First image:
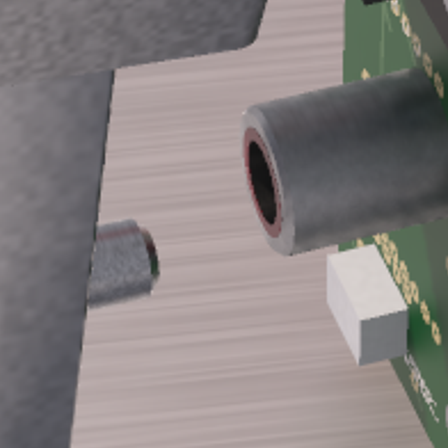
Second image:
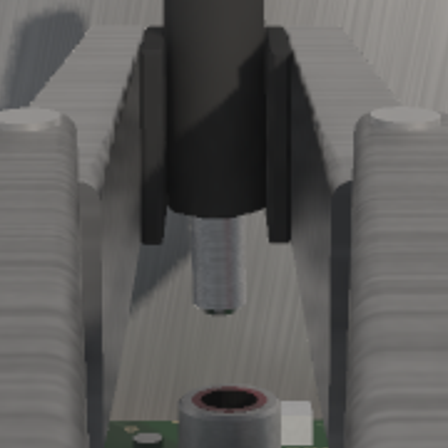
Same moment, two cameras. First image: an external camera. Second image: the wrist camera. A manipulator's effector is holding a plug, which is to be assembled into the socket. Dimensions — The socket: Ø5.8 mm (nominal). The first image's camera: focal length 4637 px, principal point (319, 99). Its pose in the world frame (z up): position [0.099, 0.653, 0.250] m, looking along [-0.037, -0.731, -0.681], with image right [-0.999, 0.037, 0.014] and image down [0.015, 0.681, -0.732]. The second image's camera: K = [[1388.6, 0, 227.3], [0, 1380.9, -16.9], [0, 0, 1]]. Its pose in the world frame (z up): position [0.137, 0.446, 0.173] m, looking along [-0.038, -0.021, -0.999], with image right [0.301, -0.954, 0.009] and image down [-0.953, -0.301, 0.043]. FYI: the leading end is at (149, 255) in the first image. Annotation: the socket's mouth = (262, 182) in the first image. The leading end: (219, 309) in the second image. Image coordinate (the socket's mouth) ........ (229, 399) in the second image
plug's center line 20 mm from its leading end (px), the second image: (215, 118)
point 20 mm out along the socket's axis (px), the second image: (229, 203)
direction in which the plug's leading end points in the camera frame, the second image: [0.02, 1.00, 0.08]
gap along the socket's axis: 8 mm
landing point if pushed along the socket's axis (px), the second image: (219, 388)
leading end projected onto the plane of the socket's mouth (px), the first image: (267, 227)
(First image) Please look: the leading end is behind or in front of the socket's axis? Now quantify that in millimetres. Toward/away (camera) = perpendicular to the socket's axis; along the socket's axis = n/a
2 mm behind
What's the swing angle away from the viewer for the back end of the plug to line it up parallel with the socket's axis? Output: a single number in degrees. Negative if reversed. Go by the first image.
2
